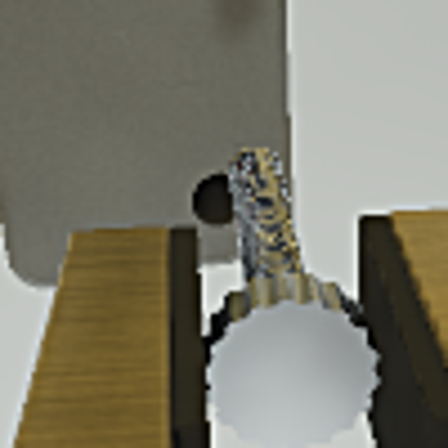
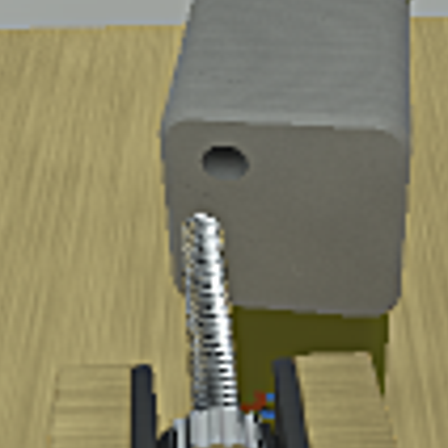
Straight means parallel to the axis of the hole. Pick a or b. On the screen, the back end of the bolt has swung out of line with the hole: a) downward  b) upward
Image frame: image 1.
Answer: a
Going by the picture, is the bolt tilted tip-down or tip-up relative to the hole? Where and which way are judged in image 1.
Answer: tip-up
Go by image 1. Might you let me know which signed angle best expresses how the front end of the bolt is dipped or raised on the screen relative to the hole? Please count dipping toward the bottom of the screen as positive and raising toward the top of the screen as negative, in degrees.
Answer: -4°
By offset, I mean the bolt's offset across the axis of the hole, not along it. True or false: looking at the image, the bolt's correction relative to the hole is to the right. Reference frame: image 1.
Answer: False
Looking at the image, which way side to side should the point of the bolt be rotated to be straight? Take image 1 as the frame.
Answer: Left
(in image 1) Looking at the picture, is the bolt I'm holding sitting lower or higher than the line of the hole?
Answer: higher
